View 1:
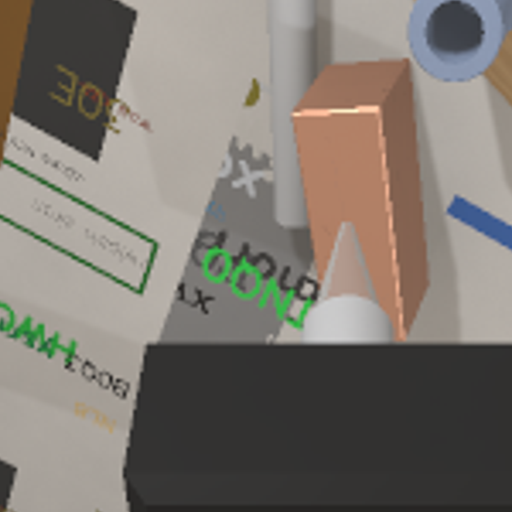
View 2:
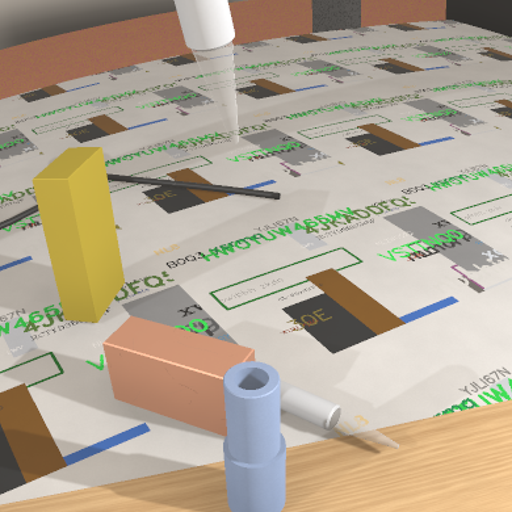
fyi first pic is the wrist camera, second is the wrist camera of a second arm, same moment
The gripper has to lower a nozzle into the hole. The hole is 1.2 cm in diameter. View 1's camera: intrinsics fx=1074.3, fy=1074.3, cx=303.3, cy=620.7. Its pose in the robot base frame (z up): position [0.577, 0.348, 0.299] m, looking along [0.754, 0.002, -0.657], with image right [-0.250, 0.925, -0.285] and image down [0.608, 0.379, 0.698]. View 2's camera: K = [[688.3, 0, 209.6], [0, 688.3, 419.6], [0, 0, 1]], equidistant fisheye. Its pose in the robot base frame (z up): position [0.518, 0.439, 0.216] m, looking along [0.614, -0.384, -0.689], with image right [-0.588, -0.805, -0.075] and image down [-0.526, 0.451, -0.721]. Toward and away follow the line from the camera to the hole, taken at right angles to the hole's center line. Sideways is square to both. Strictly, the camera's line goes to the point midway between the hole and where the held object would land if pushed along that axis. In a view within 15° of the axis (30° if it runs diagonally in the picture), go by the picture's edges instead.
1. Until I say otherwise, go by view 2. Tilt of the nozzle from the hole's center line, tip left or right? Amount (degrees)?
right, 8°

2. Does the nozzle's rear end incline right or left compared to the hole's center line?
left

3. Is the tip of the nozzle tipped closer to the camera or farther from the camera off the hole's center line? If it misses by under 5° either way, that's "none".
farther
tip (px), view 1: (347, 228)
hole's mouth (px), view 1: (454, 32)
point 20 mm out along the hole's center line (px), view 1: (434, 68)
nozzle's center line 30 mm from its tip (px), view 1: (347, 329)
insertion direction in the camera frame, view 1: [0.28, -0.70, 0.66]
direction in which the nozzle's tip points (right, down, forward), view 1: [0.03, -0.70, 0.71]
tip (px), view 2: (235, 142)
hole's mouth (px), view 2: (251, 378)
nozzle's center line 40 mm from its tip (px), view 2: (203, 11)
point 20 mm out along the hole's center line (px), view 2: (249, 331)
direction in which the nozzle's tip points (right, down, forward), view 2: [0.21, 0.54, 0.82]
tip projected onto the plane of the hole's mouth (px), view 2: (248, 377)
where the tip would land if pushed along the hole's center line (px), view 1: (453, 39)

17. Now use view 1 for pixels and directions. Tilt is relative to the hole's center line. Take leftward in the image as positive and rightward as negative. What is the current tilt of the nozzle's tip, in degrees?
12°

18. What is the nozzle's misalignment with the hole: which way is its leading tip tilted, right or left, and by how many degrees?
Left, 12 degrees
